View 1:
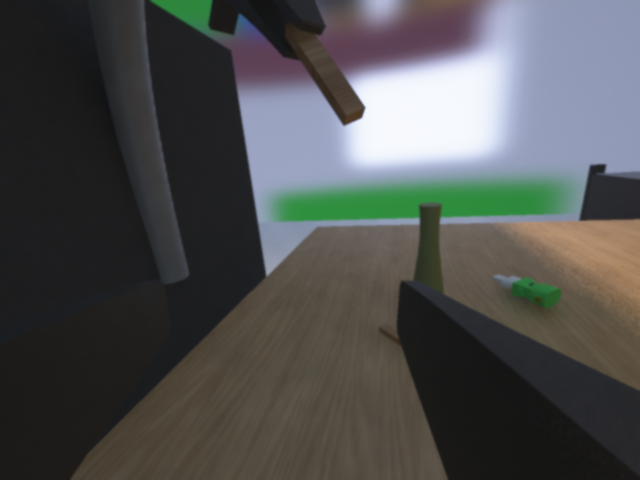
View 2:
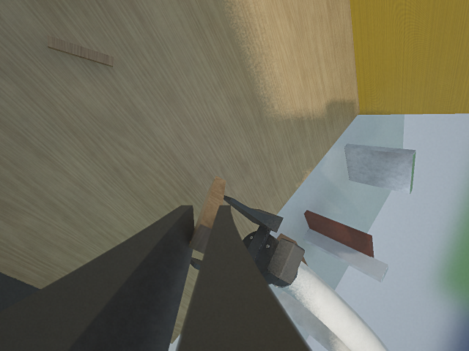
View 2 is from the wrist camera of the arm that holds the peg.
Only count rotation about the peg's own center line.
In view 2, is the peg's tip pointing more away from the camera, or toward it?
away
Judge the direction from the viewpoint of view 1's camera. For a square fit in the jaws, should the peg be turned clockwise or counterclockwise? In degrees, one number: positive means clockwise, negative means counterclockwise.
28
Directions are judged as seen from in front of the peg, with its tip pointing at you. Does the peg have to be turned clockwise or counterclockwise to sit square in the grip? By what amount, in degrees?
clockwise, 28°
